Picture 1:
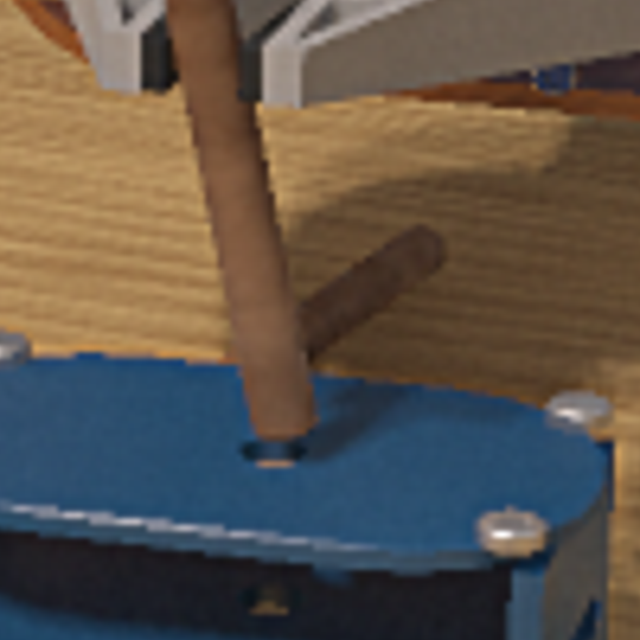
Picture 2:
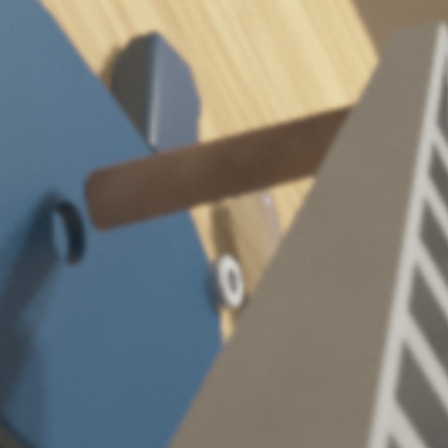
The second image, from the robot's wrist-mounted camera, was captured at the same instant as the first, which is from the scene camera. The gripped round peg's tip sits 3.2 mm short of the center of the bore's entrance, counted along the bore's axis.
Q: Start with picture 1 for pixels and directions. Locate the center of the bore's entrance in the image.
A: (273, 451)
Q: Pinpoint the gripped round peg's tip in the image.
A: (286, 427)
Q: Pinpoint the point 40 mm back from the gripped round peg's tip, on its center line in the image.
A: (208, 45)
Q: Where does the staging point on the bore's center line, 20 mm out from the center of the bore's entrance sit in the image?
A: (276, 255)
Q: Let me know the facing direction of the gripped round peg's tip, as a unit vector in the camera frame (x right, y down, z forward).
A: [0.17, 0.87, 0.46]
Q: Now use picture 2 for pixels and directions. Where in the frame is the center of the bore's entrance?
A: (70, 232)
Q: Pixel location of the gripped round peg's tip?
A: (92, 202)
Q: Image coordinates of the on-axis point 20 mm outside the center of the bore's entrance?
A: (244, 182)
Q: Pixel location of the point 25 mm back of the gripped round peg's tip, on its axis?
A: (324, 142)
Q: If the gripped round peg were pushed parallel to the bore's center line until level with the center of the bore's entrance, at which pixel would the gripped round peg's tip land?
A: (65, 210)
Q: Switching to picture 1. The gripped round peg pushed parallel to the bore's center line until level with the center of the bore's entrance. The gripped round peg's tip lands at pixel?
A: (285, 458)
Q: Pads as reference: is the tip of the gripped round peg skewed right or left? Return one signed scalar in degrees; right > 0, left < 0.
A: 9
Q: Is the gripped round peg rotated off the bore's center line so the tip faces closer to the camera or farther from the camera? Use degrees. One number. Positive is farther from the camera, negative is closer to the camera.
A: 5
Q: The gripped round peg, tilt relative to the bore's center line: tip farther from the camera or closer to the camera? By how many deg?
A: Farther, 5°
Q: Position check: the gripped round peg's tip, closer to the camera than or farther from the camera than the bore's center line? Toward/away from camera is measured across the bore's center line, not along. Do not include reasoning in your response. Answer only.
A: Closer
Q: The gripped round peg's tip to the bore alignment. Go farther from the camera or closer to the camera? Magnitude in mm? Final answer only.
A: Farther, 2.0 mm
